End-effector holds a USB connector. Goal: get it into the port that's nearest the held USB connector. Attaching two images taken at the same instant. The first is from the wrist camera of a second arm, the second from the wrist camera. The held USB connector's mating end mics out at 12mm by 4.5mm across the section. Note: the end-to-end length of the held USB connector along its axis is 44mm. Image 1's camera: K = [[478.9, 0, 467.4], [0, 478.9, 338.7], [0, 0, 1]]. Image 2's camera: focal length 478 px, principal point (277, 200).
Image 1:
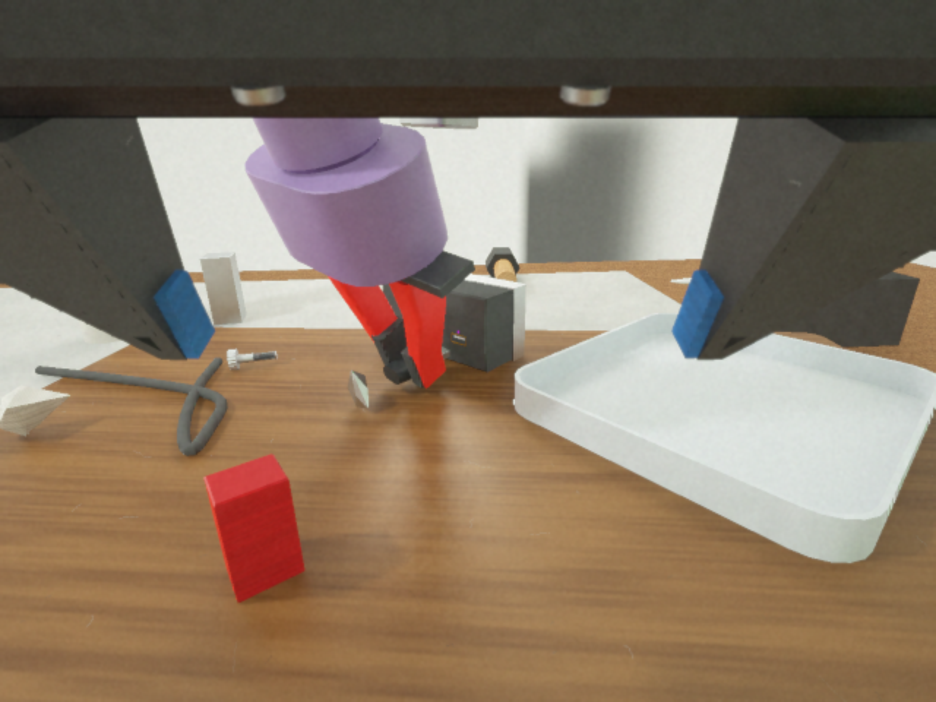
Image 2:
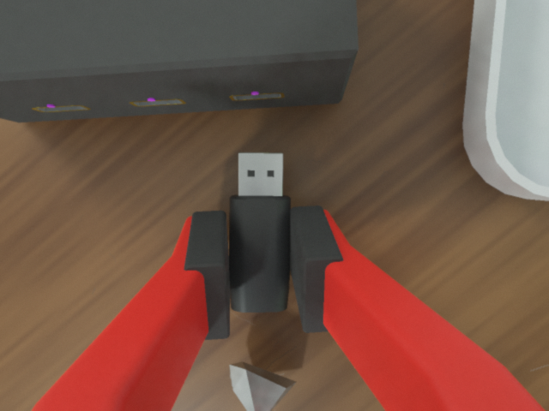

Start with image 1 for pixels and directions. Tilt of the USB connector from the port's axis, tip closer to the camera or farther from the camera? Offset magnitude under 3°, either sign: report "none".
Closer
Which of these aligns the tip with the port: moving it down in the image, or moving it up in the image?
Up
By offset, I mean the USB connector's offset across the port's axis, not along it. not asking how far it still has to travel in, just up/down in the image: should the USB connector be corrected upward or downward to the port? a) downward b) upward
b
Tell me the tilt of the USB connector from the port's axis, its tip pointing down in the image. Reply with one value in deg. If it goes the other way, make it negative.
-2.2
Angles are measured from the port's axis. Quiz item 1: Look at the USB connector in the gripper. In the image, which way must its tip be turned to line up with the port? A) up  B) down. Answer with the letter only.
B
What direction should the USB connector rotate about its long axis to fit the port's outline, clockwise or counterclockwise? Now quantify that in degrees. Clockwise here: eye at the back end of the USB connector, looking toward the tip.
8.6° counterclockwise
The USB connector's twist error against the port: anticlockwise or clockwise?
The twist error is clockwise.
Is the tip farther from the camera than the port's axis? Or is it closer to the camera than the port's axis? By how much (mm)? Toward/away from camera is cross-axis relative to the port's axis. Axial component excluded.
1.7 mm farther
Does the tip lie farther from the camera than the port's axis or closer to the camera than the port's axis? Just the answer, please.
Farther
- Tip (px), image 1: (443, 350)
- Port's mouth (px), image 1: (458, 339)
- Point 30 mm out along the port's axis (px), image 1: (427, 352)
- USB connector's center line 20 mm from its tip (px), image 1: (420, 361)
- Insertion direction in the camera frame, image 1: [0.65, -0.28, 0.70]
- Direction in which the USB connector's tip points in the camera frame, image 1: [0.70, -0.34, 0.63]
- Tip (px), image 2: (260, 152)
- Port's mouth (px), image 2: (257, 96)
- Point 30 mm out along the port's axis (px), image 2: (262, 208)
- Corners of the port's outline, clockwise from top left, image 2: (232, 96), (280, 93), (281, 97), (235, 100)
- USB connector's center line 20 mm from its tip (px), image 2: (260, 224)
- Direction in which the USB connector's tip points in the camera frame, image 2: [0.01, -1.00, -0.10]
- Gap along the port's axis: 14.7 mm
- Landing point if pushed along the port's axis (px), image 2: (258, 99)
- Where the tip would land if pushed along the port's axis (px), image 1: (458, 343)
